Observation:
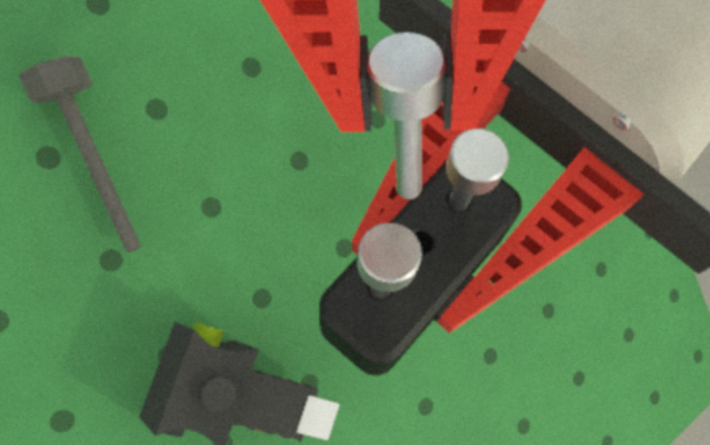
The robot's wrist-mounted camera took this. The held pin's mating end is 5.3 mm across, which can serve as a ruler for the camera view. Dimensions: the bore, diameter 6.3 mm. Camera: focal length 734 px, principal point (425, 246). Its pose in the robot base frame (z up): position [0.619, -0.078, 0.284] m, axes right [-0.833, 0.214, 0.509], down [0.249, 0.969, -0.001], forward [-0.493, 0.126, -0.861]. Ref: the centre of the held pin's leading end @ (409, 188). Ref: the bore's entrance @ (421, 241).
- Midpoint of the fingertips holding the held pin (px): (407, 108)
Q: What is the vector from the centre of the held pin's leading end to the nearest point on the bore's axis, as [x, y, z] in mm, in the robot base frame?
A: [-4.9, 3.2, 3.0]
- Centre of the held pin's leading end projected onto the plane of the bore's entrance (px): (396, 234)
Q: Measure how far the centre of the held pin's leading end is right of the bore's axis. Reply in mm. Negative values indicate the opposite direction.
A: -6.6
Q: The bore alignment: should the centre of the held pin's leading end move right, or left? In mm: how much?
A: Right, 6.6 mm
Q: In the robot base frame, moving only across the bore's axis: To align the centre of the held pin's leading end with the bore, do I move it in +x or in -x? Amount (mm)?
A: -x, 4.9 mm
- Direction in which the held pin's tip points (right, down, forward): [-0.01, 0.48, 0.88]
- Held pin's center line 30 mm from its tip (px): (407, 96)
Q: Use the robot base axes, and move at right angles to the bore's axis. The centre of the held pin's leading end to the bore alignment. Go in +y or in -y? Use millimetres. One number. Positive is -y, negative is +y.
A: -3.2
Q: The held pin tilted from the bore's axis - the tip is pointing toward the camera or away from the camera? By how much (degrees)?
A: Toward, 7°
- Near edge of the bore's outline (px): (417, 253)
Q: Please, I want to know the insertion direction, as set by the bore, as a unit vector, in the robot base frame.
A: [-0.28, 0.40, -0.87]
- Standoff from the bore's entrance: 29.6 mm
